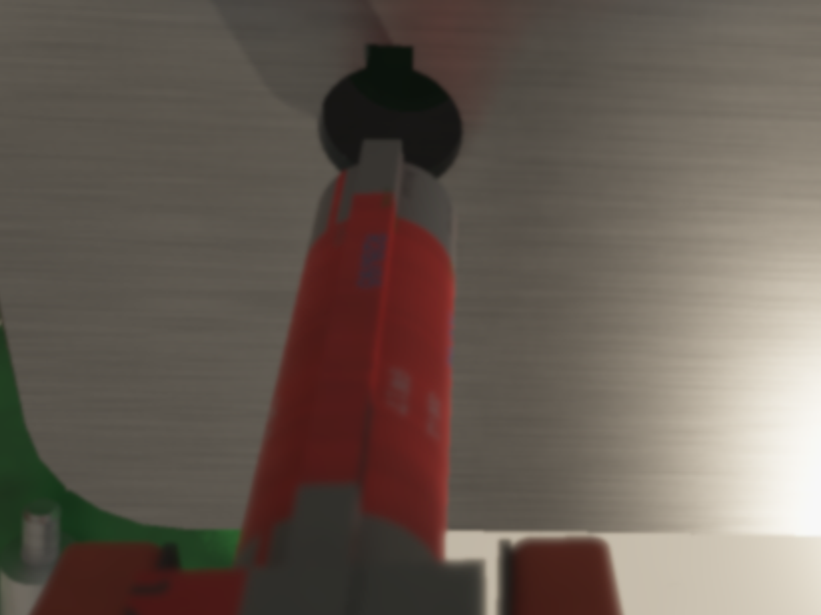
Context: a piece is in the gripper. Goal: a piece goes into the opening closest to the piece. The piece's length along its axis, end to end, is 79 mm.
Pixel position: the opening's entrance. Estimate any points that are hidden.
[390, 130]
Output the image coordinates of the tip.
[387, 218]
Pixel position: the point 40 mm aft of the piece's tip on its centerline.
[349, 502]
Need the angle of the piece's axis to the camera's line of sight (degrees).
31°
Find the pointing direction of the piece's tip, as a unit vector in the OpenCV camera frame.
[-0.09, -0.48, 0.88]
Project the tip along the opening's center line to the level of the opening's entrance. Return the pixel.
[396, 170]
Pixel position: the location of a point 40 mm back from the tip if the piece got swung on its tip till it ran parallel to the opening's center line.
[332, 514]
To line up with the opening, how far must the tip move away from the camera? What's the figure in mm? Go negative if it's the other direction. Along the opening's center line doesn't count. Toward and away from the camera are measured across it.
-4.7
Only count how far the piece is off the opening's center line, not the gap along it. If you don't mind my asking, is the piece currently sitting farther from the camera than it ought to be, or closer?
farther
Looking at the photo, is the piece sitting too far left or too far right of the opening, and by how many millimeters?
Too far right, 1.3 mm
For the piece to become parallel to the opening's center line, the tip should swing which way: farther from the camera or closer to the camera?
closer
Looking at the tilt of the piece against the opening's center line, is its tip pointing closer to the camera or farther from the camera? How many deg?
farther, 2°
